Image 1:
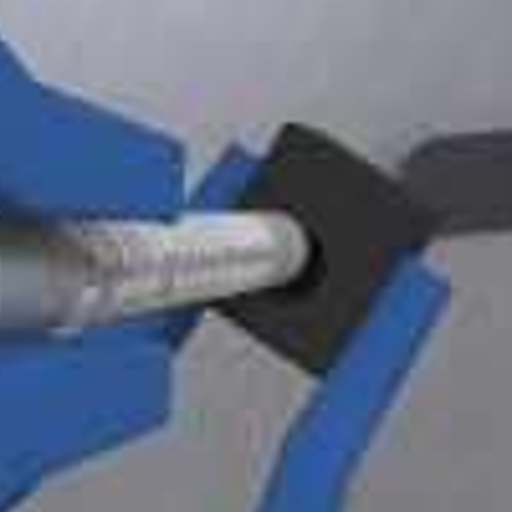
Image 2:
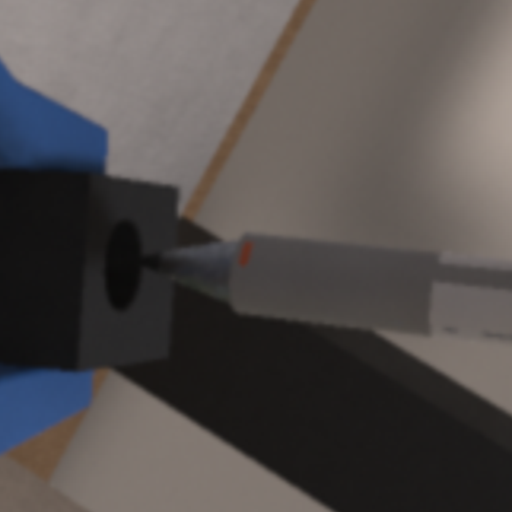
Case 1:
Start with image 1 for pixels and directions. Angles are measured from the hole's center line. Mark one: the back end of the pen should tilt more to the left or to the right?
left

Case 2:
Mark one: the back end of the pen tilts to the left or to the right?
right

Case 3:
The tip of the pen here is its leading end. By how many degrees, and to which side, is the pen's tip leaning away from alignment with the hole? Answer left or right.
2 degrees, left

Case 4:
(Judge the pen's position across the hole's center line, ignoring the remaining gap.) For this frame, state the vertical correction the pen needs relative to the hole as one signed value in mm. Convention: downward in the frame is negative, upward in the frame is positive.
-2 mm

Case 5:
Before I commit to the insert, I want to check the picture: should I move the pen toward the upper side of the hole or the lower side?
Move it toward the lower side in the picture.
